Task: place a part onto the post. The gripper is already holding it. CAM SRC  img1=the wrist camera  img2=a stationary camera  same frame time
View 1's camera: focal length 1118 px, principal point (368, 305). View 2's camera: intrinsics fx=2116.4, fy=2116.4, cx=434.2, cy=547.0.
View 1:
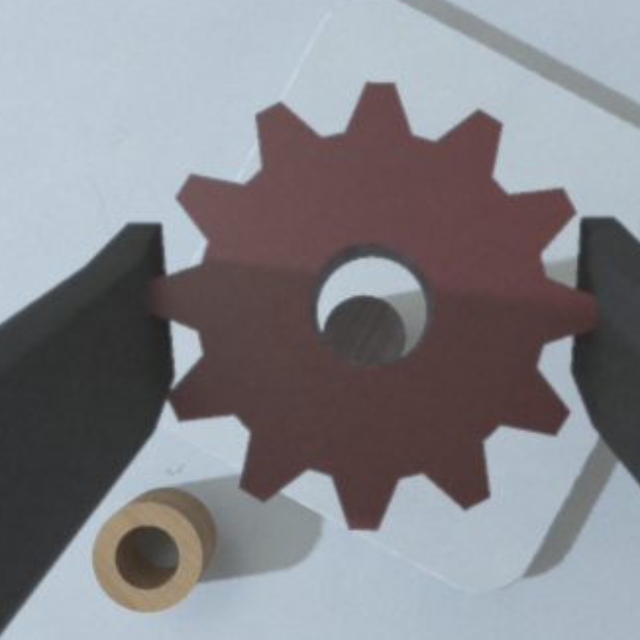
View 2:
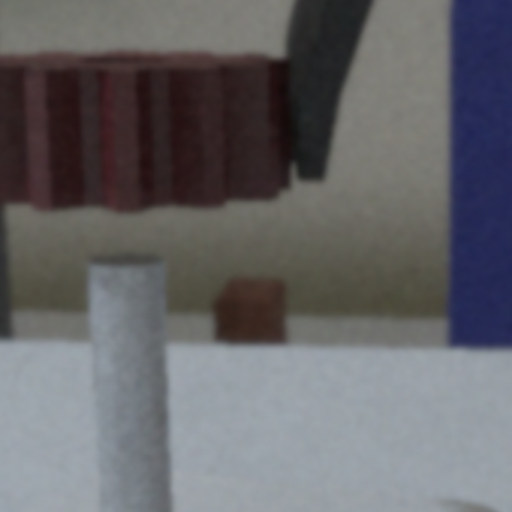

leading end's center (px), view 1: (372, 311)
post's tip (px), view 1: (364, 336)
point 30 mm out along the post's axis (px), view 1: (360, 341)
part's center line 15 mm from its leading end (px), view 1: (372, 306)
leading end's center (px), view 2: (129, 192)
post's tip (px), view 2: (125, 260)
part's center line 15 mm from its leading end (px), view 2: (126, 103)
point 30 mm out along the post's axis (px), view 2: (117, 82)
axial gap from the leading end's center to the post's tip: 11.0 mm
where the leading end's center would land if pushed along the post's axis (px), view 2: (132, 255)
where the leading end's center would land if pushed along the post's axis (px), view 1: (372, 311)
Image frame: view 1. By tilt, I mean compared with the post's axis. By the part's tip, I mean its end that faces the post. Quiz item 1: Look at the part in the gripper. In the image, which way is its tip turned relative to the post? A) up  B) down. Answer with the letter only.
B
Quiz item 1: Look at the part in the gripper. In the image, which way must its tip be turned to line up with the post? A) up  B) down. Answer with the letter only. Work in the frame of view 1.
A
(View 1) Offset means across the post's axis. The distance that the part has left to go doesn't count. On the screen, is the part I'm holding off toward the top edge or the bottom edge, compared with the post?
top
